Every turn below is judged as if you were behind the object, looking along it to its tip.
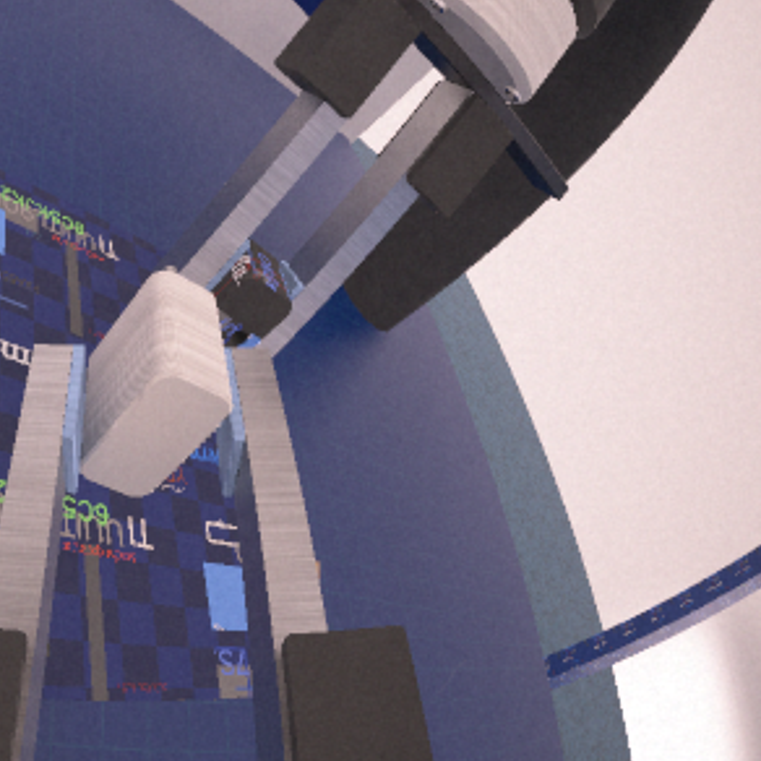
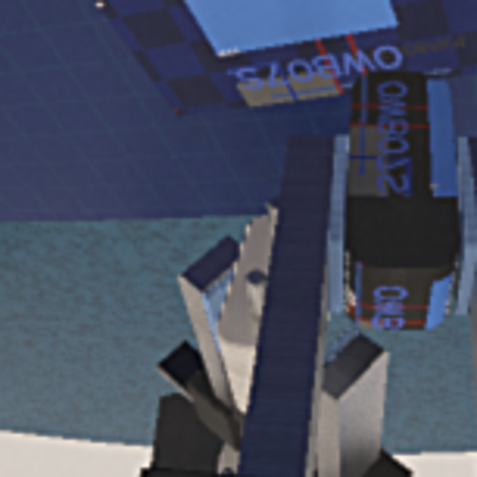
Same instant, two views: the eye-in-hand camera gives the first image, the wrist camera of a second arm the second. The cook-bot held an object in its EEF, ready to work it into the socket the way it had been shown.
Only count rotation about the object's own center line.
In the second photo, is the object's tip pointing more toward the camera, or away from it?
Toward
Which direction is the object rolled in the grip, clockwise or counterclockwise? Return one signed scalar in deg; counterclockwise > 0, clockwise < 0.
-30
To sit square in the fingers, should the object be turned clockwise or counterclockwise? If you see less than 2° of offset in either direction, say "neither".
Counterclockwise
